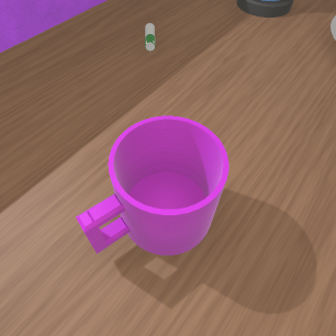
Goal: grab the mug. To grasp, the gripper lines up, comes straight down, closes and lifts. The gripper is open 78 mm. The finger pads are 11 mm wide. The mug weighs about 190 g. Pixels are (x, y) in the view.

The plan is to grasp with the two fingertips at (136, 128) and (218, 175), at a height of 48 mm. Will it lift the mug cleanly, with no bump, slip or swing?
No.
